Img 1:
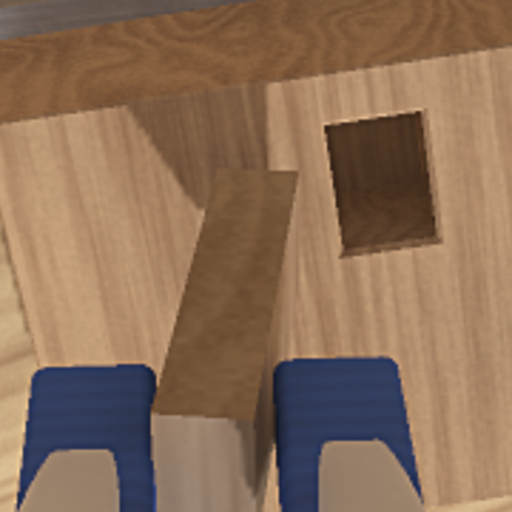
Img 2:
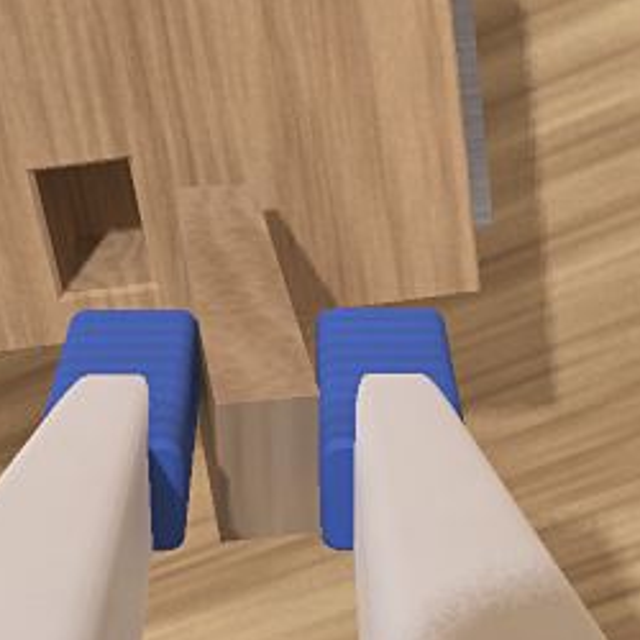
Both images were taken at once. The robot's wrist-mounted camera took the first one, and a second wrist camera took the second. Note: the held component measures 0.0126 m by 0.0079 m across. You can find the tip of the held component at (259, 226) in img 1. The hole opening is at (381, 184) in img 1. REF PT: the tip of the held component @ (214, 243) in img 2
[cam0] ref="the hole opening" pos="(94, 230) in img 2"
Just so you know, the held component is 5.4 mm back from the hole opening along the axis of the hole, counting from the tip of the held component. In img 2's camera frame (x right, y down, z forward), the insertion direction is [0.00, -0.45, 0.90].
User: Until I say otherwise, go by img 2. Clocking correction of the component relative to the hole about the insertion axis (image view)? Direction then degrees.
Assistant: CCW 8 deg
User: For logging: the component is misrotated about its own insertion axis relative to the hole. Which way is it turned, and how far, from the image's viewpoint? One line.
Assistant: clockwise 8 degrees
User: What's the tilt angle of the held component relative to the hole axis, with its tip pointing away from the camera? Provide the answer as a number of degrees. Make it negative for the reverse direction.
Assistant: 3
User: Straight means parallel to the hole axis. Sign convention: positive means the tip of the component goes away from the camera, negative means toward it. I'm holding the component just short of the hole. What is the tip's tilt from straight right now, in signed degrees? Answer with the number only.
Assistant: 3
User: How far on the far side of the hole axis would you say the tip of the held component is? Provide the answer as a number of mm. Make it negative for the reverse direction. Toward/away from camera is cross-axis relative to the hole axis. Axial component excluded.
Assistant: -3
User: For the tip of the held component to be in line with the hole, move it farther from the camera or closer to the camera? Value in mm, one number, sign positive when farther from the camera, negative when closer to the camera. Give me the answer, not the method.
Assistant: 3
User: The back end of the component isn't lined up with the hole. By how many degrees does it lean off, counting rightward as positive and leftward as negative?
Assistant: +8°
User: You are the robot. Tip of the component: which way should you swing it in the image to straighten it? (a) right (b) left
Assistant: a
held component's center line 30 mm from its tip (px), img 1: (218, 417)
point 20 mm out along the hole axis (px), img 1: (404, 290)
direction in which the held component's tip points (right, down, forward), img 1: [0.13, -0.44, 0.89]
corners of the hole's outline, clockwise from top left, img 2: (33, 174), (128, 161), (154, 284), (63, 296)
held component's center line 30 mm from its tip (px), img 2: (254, 410)
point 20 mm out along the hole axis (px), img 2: (71, 335)
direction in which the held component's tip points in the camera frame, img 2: [-0.15, -0.42, 0.90]
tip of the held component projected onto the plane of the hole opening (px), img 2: (216, 217)
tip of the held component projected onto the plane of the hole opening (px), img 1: (257, 199)
